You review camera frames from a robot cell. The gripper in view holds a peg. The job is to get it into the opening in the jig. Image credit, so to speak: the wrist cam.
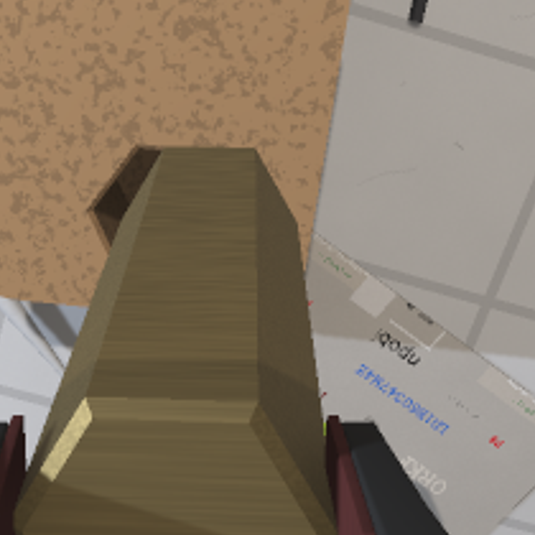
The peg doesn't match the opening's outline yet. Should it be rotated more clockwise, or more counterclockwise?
It should be rotated more clockwise.

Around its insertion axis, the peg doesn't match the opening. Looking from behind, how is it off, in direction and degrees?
Counter-clockwise by 7°

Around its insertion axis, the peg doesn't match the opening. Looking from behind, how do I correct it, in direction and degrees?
Clockwise by 7°

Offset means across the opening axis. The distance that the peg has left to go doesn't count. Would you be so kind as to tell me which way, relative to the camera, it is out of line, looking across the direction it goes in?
Toward the camera

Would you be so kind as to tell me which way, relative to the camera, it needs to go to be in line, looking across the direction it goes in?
Away from the camera

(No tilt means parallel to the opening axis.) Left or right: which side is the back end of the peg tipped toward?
Left

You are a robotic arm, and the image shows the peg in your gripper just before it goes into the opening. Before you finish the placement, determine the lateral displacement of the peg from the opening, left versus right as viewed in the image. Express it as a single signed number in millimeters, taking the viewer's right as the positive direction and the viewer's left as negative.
+6.3 mm
